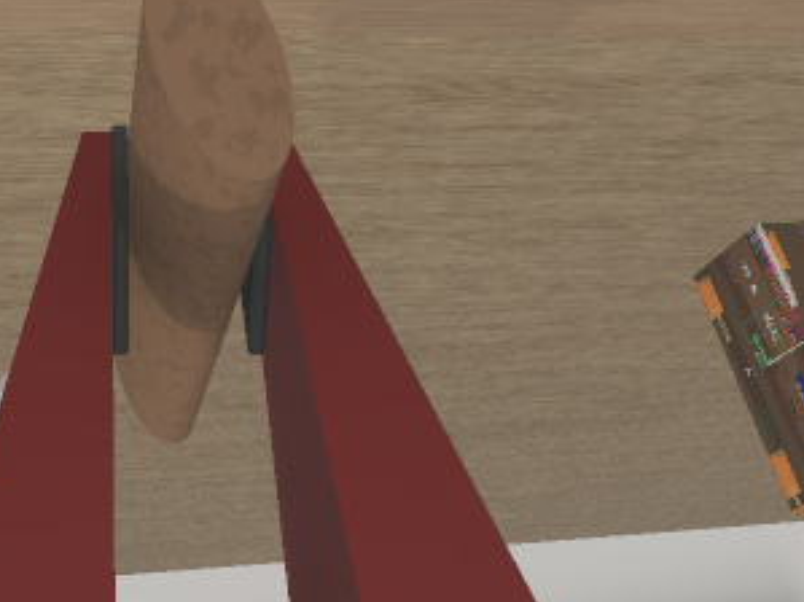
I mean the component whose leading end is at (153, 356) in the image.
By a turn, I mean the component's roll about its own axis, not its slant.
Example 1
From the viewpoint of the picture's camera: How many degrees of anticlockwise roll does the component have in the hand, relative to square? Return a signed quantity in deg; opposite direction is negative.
15.5
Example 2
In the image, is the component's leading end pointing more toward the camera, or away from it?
Away
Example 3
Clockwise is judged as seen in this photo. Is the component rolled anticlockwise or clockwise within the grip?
Anticlockwise
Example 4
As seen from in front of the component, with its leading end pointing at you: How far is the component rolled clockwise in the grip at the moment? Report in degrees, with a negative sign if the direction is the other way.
15.5
